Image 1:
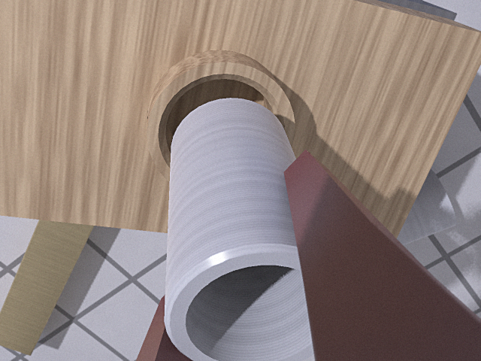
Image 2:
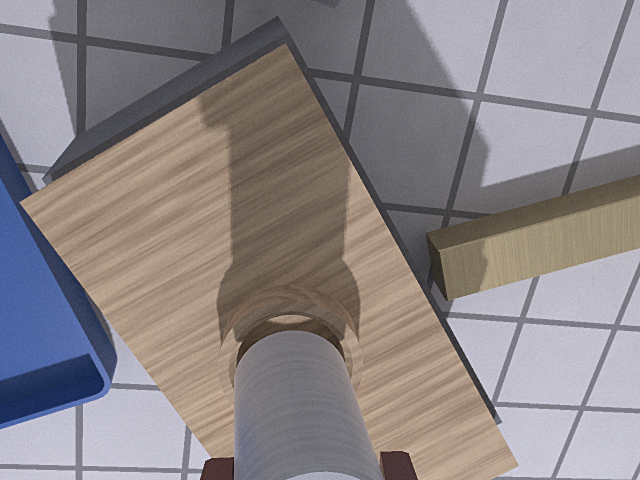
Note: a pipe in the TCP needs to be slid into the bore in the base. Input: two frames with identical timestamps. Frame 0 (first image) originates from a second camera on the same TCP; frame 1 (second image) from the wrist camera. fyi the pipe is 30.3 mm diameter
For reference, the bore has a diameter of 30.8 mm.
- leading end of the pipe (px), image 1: (230, 152)
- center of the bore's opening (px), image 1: (222, 136)
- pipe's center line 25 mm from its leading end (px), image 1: (239, 210)
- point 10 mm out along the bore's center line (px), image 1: (227, 152)
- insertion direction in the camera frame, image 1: [-0.15, -0.50, 0.85]
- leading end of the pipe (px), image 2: (291, 382)
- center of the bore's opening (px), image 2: (291, 368)
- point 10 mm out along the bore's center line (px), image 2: (291, 386)
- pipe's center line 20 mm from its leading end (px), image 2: (298, 426)
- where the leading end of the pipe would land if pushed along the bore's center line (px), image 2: (290, 364)
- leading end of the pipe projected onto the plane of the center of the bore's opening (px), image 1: (225, 138)
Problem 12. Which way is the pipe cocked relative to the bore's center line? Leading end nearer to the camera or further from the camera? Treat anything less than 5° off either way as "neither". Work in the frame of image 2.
neither
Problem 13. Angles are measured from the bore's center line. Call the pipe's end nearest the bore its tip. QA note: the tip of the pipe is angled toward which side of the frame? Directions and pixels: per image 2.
Left
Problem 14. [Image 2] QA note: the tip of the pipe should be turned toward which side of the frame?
Right
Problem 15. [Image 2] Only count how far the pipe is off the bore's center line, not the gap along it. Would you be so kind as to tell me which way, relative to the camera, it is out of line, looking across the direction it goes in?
Toward the camera
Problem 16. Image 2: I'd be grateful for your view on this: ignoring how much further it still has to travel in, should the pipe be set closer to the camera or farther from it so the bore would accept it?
farther
